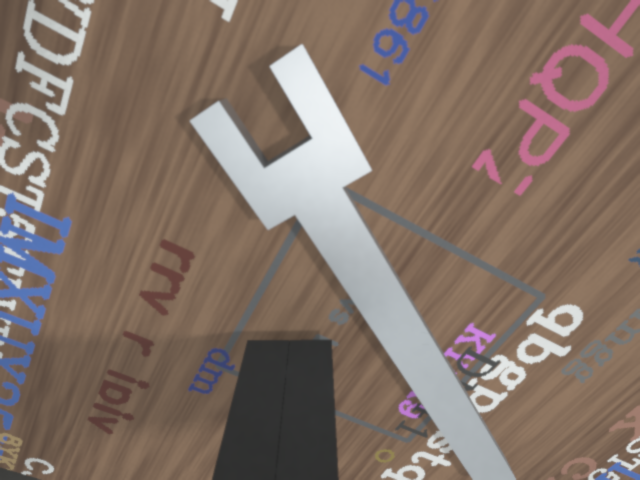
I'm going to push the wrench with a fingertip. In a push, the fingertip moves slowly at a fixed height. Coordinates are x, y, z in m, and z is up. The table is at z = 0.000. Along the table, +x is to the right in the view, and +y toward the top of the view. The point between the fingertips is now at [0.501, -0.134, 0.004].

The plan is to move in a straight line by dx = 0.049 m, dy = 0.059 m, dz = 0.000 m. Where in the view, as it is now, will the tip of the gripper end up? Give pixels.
[461, 196]

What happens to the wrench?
It slides, and turns clockwise by about 30° (seen from above).
